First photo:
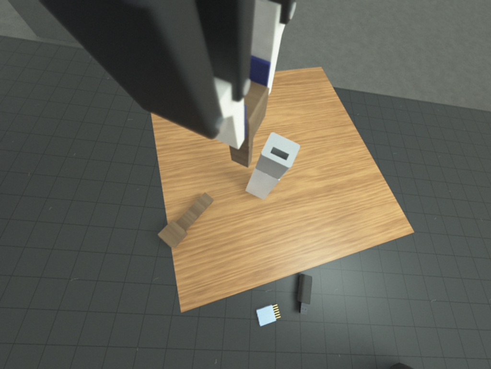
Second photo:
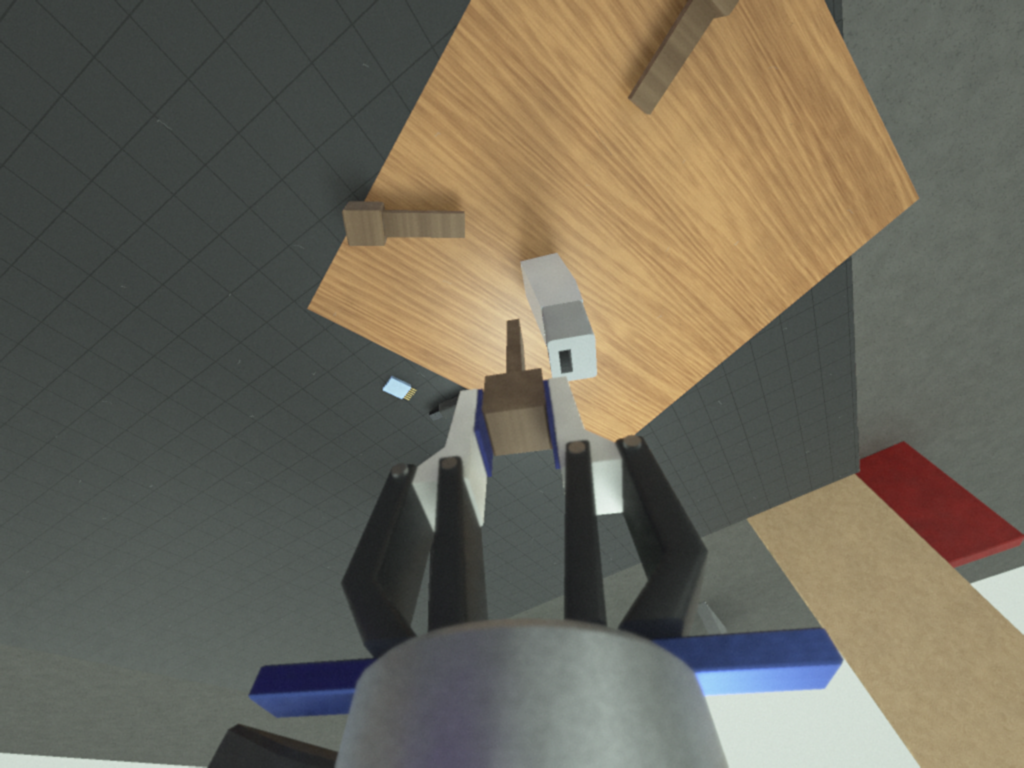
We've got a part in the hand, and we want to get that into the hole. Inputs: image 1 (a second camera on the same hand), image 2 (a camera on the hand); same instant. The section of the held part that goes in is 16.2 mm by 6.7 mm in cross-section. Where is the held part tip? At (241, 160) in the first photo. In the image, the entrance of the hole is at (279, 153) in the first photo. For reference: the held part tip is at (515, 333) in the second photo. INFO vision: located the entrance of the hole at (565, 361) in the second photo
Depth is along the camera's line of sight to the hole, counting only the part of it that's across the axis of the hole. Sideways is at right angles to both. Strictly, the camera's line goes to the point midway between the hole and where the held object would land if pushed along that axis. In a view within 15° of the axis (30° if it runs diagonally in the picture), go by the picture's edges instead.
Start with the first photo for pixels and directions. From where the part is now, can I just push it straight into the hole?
No. Swing the part's rear end 5° right, pivoting on its tip. Shift the part 29.0 mm right and 23.3 mm to the far side. Then slide it straight in.
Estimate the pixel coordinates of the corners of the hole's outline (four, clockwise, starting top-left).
(273, 146), (289, 154), (286, 160), (270, 152)
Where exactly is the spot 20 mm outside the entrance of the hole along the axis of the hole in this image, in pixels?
(286, 143)
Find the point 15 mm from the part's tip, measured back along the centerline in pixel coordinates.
(241, 153)
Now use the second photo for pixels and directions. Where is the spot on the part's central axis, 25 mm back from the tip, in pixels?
(516, 357)
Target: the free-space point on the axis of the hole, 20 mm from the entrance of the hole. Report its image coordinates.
(571, 383)
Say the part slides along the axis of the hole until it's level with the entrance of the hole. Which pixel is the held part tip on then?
(514, 328)
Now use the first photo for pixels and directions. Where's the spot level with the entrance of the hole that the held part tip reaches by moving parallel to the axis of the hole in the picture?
(241, 162)
